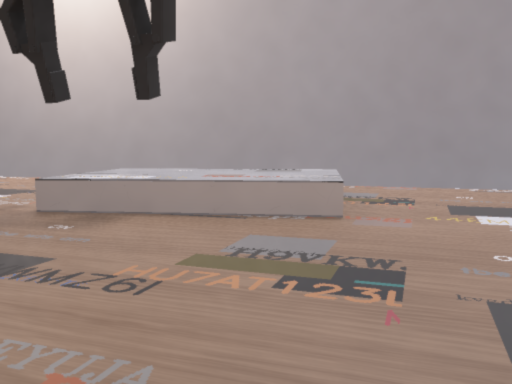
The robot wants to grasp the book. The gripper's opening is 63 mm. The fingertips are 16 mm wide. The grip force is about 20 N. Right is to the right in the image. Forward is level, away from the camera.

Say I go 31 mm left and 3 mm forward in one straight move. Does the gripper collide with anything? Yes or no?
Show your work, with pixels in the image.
Path of the gripper's tip: (102, 99) to (59, 100)
Height above the table: 72 mm to 72 mm
Nothing is in the way.
Answer: No
